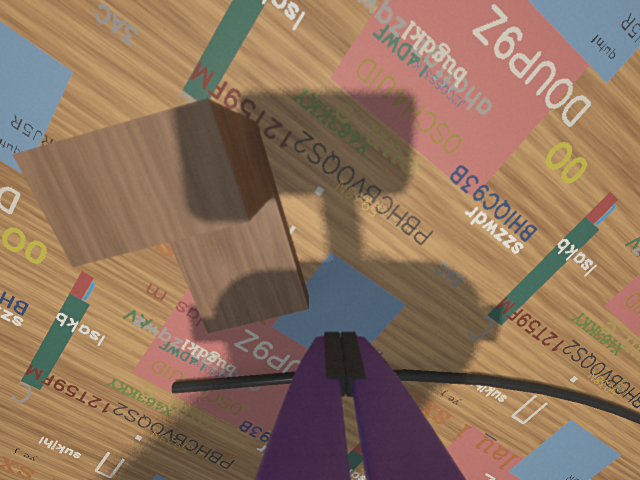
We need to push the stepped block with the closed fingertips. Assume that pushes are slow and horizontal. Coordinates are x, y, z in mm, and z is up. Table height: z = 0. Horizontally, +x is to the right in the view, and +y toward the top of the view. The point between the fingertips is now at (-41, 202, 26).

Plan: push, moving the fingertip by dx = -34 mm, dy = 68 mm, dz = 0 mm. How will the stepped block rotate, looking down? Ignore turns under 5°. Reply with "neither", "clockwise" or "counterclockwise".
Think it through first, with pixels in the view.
The push goes from (339, 340) to (237, 154).
In the view, it goes mostly up.
The center of mass is at (205, 207). Projected to the push's height, it's at (200, 210).
The push's line passes right of the center of mass.
Pushing up, right of the center of mass, turns it counterclockwise.
Answer: counterclockwise
